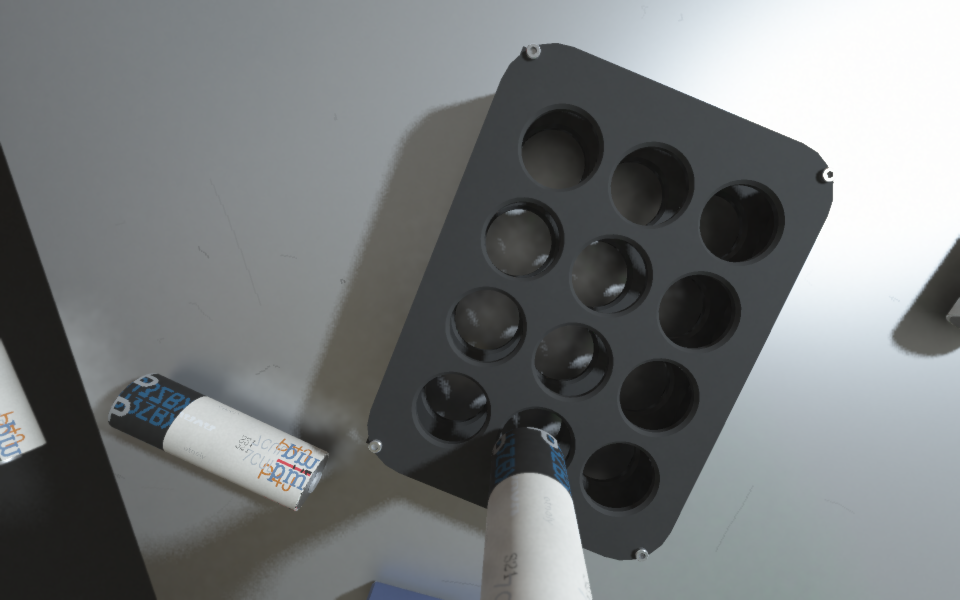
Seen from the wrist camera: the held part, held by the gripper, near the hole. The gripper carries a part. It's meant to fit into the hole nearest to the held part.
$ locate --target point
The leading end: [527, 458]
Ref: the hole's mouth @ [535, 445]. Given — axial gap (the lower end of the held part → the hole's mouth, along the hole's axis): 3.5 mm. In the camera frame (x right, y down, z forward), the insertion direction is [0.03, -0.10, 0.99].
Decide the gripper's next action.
Tilt the part's tail end 4° to the right and 7° toward the viewer, pivoting on its leading end. Move the part 3.2 mm to the right and 1.8 mm toward the viewer. Then guide it straight in.
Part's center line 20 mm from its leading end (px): [530, 508]
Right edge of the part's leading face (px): [563, 453]
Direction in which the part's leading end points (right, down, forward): [0.07, -0.24, 0.97]
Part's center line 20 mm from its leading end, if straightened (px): [534, 498]
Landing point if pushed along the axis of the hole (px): [526, 452]
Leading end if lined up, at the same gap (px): [536, 450]
